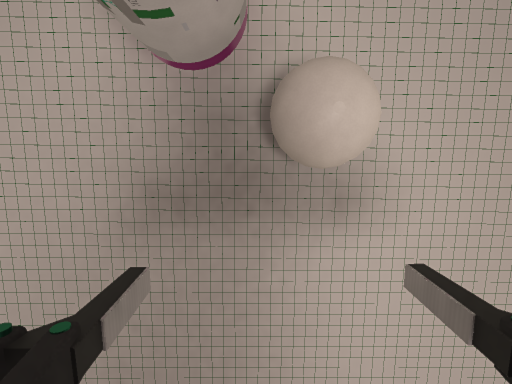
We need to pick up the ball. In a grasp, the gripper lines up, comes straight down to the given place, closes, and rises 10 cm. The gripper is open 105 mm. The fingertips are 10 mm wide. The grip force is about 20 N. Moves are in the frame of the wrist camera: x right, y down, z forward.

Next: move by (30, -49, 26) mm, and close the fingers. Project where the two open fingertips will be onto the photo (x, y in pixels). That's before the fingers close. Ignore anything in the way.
(230, 164) and (437, 162)

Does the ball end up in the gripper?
No.
